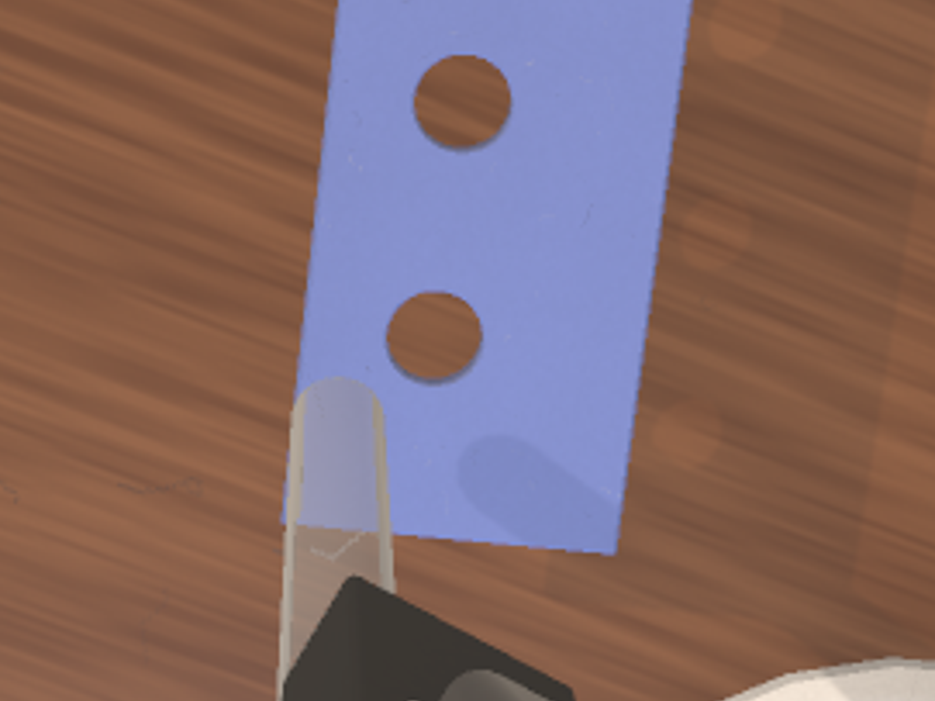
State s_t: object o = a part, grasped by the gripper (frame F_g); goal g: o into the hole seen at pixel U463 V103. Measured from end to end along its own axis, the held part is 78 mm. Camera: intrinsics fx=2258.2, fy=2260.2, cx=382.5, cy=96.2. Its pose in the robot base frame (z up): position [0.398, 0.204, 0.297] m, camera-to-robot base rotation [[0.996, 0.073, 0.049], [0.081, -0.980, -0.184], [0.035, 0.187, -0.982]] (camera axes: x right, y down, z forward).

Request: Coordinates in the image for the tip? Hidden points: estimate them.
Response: (337, 417)
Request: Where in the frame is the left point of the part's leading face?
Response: (296, 417)
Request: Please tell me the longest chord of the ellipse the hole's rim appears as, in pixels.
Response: 98 px
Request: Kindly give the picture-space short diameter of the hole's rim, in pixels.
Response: 95 px
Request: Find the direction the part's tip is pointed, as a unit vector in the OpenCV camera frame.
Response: [-0.02, -0.22, 0.97]
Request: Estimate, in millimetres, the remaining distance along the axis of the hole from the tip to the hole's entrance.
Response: Hard to tell when looking along the axis: roughly 7 to 30 mm. A side view would help.
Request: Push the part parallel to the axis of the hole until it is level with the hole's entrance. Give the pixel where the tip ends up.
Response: (335, 360)
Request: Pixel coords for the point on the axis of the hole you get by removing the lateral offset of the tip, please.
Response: (476, 139)
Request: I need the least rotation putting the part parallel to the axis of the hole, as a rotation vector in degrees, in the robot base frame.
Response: [-2, 1, 0]
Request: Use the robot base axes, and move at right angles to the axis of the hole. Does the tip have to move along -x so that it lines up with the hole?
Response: no
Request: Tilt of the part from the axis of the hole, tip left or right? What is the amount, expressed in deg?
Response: right, 1°
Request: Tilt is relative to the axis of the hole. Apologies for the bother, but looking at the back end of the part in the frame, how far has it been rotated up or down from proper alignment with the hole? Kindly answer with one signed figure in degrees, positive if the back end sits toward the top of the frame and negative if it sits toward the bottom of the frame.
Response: -2°
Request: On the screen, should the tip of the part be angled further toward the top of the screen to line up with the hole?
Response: No
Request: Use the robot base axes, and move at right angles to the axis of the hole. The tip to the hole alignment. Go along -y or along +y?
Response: +y
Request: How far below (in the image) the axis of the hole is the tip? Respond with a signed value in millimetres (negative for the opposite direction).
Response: 26
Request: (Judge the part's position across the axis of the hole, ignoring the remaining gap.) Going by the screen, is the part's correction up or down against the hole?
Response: The correction is up on the screen.
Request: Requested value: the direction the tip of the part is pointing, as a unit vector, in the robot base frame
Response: [0.01, 0.04, -1.00]
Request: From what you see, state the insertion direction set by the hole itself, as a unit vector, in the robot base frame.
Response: [0.00, 0.00, -1.00]
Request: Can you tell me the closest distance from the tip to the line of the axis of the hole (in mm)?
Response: 29 mm
